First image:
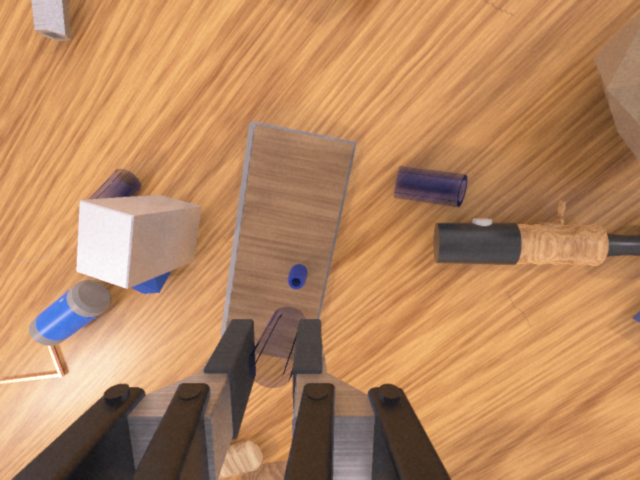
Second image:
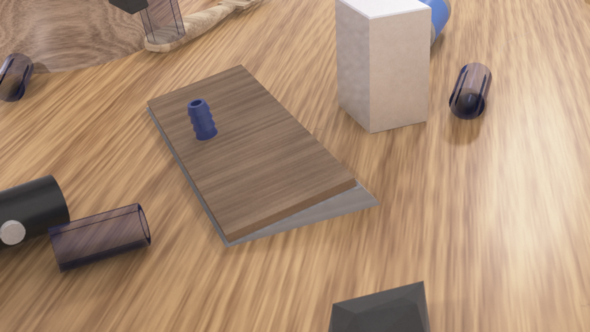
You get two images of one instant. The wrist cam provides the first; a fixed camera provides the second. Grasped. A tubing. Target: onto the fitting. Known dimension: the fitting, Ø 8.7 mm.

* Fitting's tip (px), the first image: (295, 282)
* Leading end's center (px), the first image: (289, 323)
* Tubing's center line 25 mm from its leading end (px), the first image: (271, 363)
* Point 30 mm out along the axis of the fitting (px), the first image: (287, 312)
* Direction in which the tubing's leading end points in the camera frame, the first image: [0.11, -0.22, 0.97]
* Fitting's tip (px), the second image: (196, 103)
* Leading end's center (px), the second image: (166, 37)
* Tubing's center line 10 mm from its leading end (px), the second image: (159, 10)
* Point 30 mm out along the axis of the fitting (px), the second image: (170, 28)
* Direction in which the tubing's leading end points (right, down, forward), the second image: [0.16, 0.85, 0.51]
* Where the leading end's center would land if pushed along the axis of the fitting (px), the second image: (188, 97)
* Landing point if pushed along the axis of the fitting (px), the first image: (296, 296)

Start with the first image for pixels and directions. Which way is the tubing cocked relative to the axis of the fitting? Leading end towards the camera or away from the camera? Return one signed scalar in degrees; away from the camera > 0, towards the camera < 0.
-1

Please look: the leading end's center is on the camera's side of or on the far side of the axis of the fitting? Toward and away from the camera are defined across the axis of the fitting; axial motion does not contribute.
Far side

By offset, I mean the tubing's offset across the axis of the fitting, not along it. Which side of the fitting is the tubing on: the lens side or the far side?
the far side

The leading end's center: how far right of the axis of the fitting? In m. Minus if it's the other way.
0.0018

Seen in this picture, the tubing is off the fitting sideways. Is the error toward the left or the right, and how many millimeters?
Toward the right, 1.8 mm

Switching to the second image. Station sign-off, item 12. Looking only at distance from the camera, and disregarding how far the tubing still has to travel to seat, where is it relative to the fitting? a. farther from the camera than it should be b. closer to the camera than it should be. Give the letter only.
a

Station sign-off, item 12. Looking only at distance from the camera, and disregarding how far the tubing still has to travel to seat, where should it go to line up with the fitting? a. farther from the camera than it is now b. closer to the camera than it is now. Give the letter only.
b

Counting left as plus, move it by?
-2.1 mm

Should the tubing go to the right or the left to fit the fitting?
It should go to the right.
